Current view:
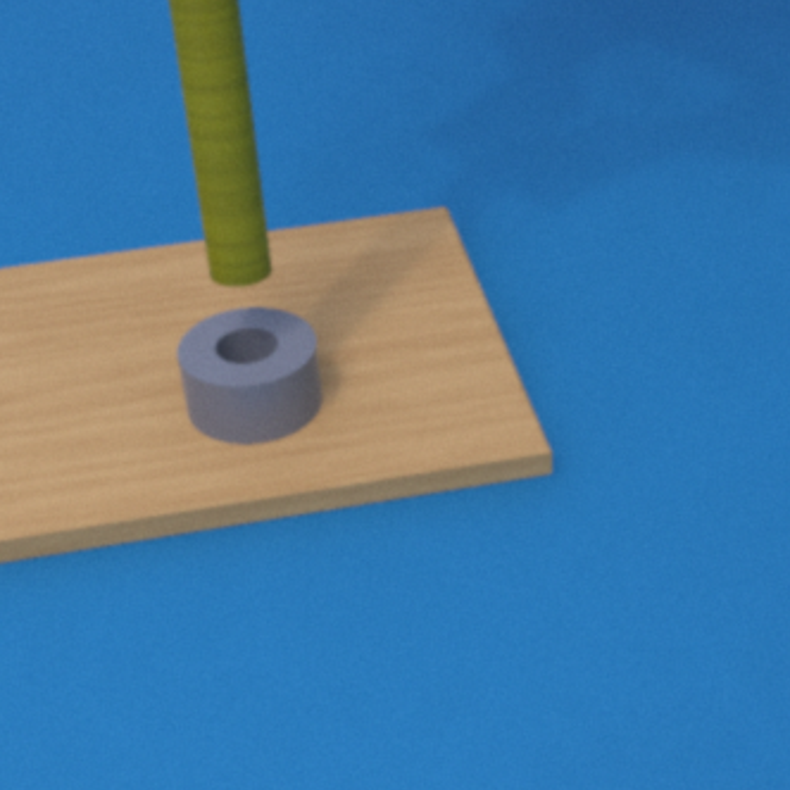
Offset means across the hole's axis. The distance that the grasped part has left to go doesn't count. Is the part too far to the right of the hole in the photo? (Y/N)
Y
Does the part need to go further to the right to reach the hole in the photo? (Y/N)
N
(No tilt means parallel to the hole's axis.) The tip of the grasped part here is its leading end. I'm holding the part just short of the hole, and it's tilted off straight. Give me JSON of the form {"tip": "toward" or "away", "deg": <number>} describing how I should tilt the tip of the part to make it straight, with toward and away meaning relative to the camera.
{"tip": "away", "deg": 4}
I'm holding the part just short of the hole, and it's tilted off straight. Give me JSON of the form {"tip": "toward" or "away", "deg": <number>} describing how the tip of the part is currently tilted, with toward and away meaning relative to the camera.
{"tip": "toward", "deg": 4}
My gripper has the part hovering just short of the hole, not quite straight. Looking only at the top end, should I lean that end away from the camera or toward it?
Toward the camera.
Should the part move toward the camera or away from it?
toward
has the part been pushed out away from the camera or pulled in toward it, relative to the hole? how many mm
pushed out away from the camera, 1.7 mm
